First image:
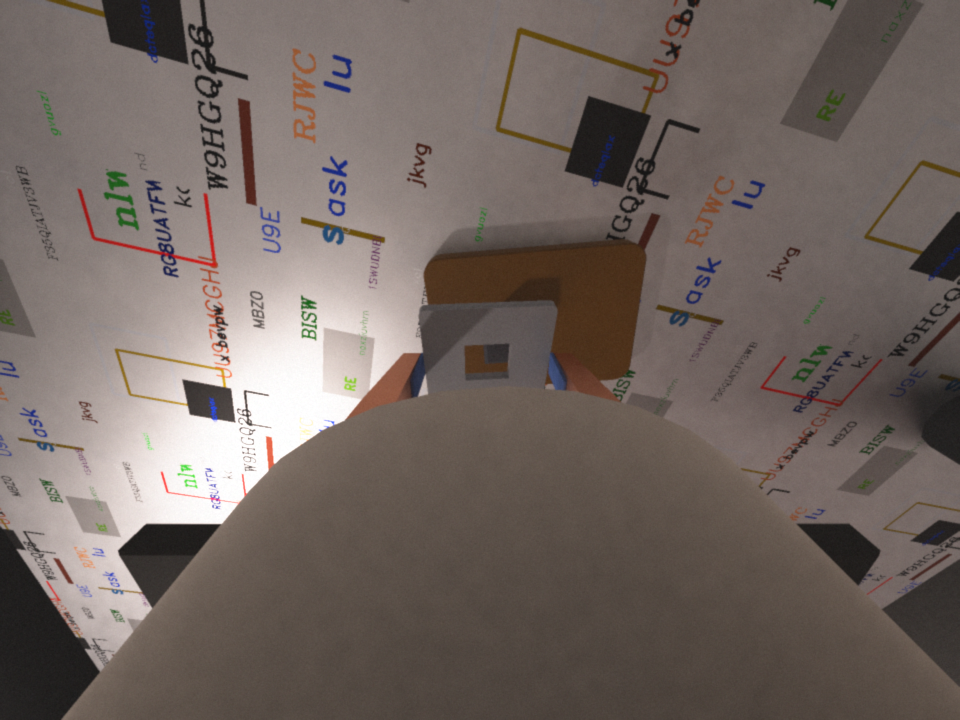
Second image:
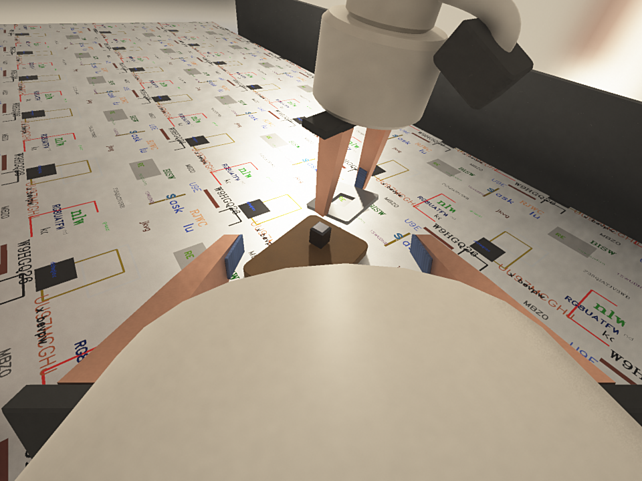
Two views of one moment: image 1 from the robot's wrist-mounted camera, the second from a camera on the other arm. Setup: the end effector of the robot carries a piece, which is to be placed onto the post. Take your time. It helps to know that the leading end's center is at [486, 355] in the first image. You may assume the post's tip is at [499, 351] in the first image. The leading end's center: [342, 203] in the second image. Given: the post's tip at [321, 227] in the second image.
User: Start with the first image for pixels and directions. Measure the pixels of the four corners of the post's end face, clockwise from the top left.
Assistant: [486, 341], [510, 339], [511, 360], [488, 362]
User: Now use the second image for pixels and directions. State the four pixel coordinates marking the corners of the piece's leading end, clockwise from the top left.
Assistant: [305, 208], [338, 184], [379, 198], [347, 225]
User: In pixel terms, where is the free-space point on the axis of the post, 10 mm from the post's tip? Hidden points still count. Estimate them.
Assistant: [321, 220]
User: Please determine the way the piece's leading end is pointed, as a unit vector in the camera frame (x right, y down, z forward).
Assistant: [0.11, 0.75, 0.65]
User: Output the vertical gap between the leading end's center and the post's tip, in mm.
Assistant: 37.9
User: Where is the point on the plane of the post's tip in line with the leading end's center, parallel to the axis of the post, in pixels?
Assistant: [337, 231]
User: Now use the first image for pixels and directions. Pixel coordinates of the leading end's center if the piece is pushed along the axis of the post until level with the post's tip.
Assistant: [485, 321]
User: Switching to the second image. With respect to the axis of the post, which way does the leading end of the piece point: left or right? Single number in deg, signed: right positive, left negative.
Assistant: 11
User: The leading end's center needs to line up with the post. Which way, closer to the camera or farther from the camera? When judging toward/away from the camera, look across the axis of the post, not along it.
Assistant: farther
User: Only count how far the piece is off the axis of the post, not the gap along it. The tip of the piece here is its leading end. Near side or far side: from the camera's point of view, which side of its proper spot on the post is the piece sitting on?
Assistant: Near side
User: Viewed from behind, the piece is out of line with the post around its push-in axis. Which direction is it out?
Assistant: Clockwise
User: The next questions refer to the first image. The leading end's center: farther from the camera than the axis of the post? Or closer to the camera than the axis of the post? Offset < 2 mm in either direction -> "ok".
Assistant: closer
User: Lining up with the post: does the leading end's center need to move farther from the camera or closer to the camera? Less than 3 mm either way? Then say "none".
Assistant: farther
